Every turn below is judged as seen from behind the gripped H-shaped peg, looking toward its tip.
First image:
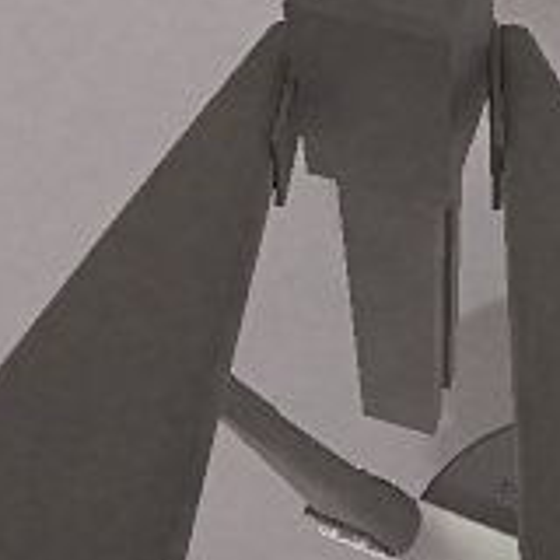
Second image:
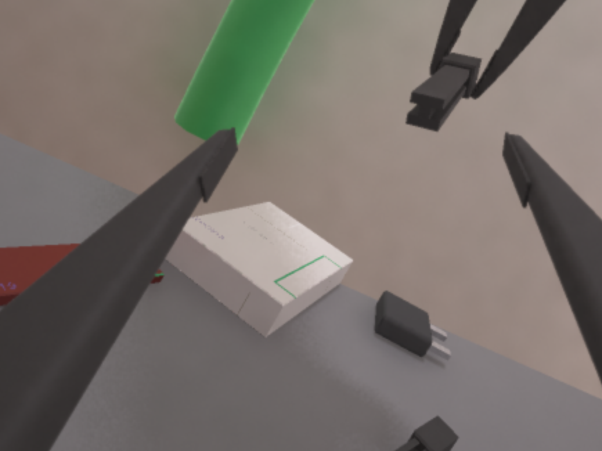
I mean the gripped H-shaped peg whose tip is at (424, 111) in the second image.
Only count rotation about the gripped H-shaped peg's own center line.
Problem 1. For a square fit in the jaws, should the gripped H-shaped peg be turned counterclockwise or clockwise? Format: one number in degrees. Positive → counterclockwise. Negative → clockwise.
15.8
